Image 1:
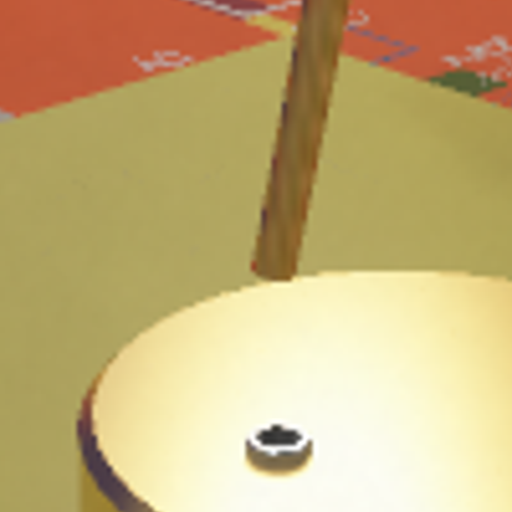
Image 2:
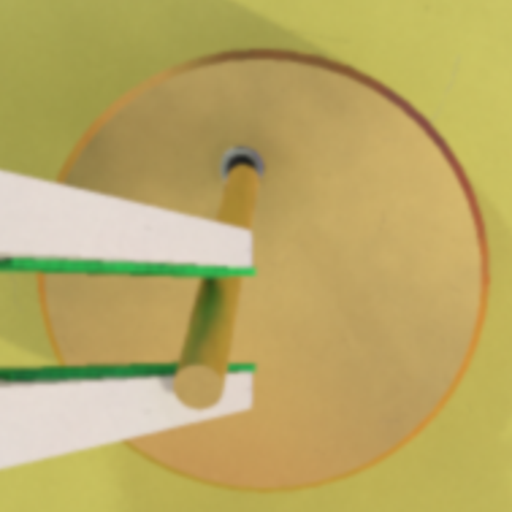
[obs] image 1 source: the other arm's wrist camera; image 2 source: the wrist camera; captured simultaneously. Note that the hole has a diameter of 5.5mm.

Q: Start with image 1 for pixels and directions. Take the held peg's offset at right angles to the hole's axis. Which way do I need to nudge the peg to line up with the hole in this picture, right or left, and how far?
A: Right, 1.1 mm

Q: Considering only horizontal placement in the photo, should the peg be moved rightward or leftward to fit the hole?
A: It should be moved rightward.

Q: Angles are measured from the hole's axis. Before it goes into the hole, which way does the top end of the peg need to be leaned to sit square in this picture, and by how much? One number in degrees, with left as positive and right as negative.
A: 9.2°

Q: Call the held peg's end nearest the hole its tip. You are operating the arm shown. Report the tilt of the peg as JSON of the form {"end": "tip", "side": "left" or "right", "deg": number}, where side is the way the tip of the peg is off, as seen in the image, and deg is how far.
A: {"end": "tip", "side": "left", "deg": 9.2}

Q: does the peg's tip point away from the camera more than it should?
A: no

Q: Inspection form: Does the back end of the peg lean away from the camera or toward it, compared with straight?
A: The back end leans 4.7° away from the camera.

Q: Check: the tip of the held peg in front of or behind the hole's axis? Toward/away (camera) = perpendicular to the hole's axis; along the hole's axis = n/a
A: behind
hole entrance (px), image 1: (279, 436)
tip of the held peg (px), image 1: (273, 273)
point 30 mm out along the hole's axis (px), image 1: (284, 204)
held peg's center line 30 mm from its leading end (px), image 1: (321, 23)
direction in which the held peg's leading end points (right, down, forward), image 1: [-0.19, 0.92, 0.35]
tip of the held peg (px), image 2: (243, 180)
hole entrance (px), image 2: (240, 168)
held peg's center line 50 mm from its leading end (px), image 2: (215, 306)
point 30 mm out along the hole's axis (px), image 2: (226, 190)
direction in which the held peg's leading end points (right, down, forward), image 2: [0.04, -0.42, 0.91]
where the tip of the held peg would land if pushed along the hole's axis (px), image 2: (251, 166)
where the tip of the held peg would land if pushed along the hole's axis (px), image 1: (269, 430)
